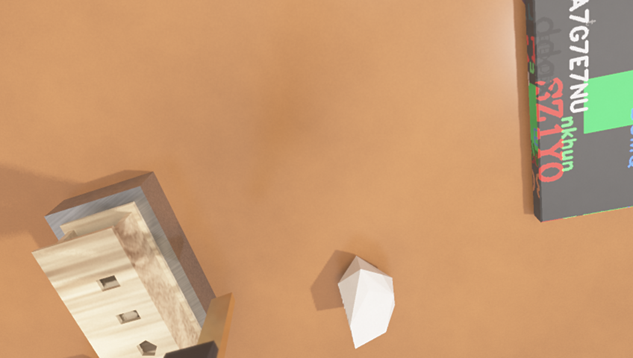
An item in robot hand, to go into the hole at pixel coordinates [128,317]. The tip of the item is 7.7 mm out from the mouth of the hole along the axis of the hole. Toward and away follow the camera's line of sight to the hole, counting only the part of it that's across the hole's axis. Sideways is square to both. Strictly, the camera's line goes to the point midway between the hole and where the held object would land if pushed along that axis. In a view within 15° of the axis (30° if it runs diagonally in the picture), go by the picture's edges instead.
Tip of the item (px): (223, 300)
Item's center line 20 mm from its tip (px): (217, 321)
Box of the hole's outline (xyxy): [115, 309, 141, 324]
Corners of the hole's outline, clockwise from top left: (115, 315), (135, 309), (141, 318), (120, 324)
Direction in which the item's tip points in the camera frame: [-0.10, -0.12, 0.99]
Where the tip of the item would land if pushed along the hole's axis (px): (227, 288)
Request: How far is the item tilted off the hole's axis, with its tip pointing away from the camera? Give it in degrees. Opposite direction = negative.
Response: 17
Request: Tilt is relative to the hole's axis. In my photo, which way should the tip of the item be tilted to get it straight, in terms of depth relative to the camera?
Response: Toward the camera
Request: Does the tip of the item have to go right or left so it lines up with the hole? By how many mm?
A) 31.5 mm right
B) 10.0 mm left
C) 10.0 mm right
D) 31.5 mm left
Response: D
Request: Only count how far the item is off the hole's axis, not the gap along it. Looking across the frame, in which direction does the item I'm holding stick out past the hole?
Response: To the right.
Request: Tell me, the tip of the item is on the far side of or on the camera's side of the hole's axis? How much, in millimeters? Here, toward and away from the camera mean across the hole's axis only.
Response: 31.8 mm to the camera's side
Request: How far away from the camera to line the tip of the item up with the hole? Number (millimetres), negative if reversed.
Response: 31.8
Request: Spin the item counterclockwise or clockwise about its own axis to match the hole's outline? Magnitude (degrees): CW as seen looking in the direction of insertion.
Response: 1 degree counterclockwise
